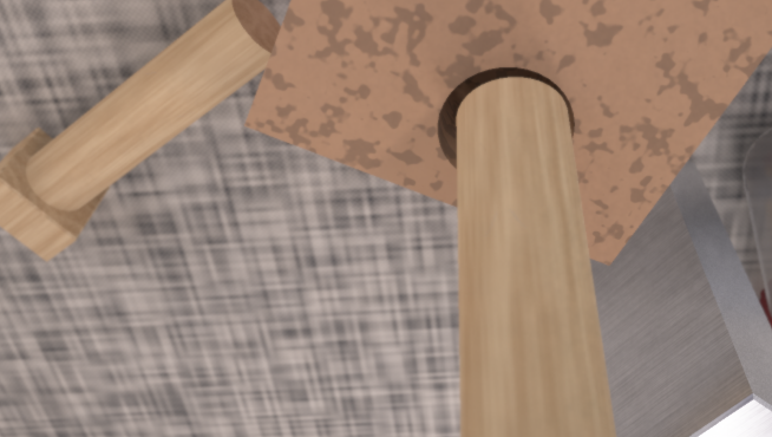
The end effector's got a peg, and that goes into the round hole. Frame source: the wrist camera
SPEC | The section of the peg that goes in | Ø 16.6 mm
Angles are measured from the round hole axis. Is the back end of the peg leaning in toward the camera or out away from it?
away

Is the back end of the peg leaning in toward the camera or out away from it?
away

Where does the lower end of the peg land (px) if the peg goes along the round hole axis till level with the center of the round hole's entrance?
(511, 112)

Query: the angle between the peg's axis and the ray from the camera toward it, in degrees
44°

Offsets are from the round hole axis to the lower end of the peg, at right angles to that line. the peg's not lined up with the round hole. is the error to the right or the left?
to the right

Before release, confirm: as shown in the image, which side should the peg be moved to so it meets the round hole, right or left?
Left

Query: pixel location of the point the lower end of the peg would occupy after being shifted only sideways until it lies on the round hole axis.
(506, 136)

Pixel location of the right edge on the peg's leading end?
(567, 114)

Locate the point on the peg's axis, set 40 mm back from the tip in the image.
(531, 360)

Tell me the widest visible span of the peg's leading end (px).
111 px

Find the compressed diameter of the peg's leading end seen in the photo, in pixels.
80 px

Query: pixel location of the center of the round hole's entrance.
(505, 129)

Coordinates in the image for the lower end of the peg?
(512, 119)

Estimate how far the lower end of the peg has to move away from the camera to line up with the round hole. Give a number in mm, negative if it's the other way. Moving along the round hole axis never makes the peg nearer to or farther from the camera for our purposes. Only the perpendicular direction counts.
2.8

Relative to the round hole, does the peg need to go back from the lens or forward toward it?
Back from the lens, 2.8 mm.

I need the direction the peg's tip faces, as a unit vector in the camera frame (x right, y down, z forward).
[-0.01, -0.74, 0.67]

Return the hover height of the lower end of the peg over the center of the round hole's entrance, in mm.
2.2 mm

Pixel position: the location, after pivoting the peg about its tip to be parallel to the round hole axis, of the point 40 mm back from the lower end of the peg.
(533, 302)
